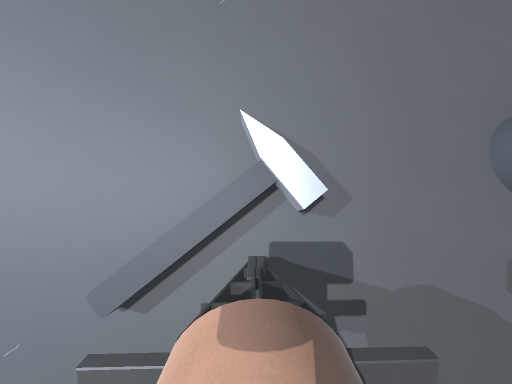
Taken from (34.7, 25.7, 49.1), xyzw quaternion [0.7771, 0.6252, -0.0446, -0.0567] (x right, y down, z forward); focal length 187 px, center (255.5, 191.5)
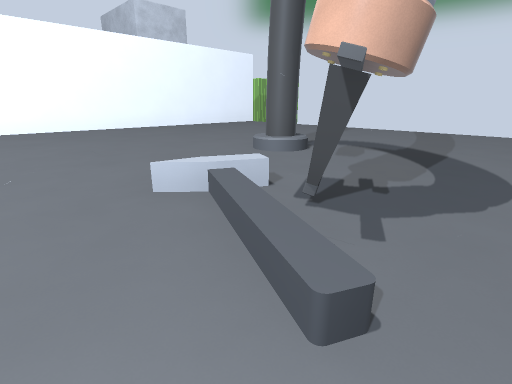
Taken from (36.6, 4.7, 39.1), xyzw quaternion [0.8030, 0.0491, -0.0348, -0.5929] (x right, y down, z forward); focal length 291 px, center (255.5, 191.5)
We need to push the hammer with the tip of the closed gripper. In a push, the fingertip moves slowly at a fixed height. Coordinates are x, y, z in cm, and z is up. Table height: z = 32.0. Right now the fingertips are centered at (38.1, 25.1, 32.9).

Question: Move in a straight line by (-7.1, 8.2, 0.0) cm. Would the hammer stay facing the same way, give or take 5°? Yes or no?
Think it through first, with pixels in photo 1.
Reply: The push goes from (256, 260) to (328, 159).
In photo 1, it goes mostly up.
The center of mass is at (272, 173).
The push's line passes right of the center of mass.
Pushing up, right of the center of mass, turns it counterclockwise.
Answer: No

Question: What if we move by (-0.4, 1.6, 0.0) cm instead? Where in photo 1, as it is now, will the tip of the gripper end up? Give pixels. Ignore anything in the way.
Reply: (274, 251)
